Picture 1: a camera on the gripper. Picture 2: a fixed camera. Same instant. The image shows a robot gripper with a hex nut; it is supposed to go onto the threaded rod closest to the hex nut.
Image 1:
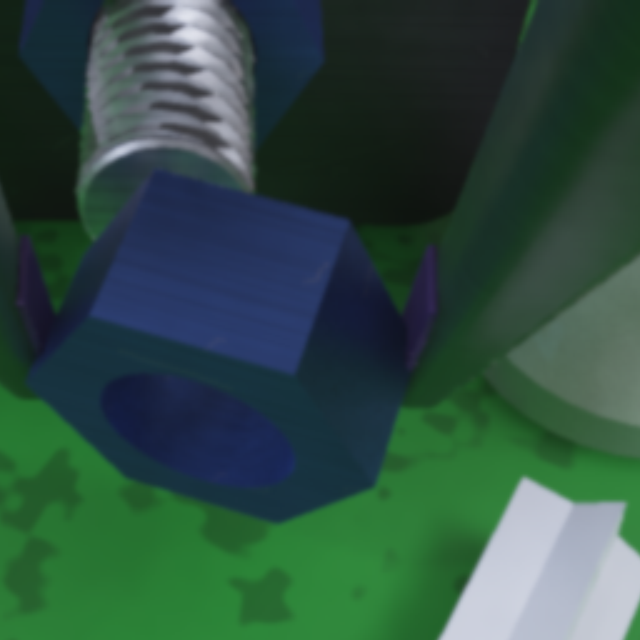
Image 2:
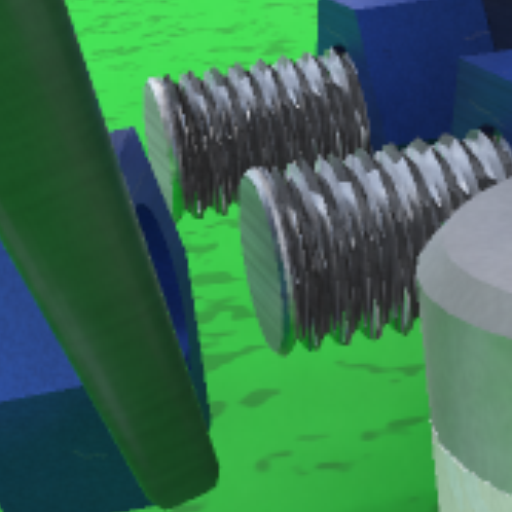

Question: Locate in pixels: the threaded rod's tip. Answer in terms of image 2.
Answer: (259, 263)

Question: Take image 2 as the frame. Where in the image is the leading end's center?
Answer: (161, 307)

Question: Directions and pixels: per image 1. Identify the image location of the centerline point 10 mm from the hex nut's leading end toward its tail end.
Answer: (219, 376)

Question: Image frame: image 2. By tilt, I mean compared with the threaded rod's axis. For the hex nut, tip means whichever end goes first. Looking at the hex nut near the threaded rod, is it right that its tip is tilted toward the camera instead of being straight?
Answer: Yes

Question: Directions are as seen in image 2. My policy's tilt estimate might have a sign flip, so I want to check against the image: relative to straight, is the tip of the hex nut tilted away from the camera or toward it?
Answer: The tip is tilted toward the camera.

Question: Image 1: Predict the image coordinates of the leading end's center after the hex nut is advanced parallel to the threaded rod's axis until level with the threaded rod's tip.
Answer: (248, 216)

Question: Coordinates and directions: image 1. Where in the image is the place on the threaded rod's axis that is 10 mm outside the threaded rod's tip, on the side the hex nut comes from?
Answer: (163, 283)

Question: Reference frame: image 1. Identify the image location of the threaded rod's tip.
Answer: (166, 214)

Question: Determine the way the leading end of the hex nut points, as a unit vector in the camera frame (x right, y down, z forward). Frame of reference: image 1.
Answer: [0.31, -0.89, 0.33]

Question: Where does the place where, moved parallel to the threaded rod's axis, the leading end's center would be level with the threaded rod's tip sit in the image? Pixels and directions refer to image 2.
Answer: (280, 286)

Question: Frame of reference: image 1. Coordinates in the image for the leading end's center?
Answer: (249, 298)

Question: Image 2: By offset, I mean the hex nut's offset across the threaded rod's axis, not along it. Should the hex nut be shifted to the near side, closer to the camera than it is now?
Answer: No

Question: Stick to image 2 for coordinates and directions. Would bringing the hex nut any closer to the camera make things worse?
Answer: Yes

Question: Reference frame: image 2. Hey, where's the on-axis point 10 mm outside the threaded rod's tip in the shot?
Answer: (162, 280)

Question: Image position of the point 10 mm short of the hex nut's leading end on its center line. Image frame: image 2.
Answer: (61, 327)

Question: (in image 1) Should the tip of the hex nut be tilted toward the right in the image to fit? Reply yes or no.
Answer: no

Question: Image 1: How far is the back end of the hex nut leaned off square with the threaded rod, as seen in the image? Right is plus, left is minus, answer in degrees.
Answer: -18°
